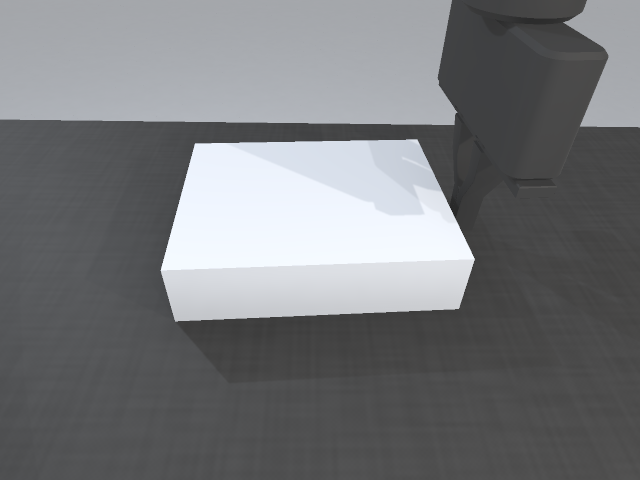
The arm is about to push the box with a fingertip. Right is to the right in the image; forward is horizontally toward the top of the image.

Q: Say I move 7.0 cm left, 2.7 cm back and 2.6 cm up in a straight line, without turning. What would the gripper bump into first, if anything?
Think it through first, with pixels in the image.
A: Path of the gripper's tip: (459, 225) to (349, 215)
Height above the table: 0.7 cm to 3.3 cm
After 1.3 cm, a finger hits the box at (437, 182).
Answer: The box
